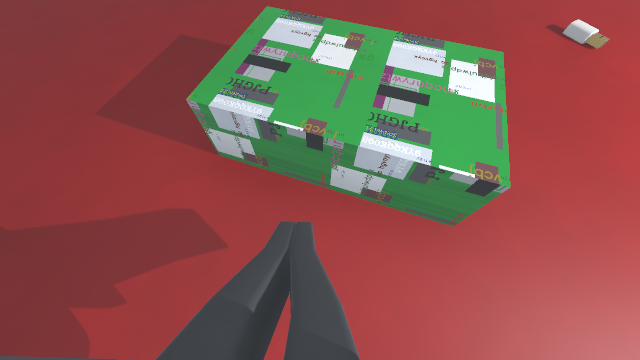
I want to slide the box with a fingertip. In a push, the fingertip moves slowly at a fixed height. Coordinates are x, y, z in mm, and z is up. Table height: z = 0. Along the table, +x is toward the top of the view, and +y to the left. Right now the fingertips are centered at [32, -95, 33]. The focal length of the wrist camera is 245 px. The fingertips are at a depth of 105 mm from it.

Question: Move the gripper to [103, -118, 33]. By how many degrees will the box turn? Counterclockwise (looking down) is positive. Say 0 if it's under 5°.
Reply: 0
